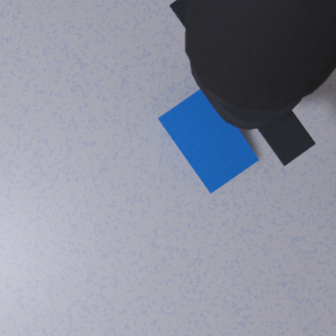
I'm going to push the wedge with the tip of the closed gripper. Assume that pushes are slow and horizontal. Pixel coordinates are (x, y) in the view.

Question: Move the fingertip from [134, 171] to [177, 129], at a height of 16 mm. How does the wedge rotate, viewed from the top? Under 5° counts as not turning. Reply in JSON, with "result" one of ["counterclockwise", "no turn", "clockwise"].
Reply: {"result": "clockwise"}
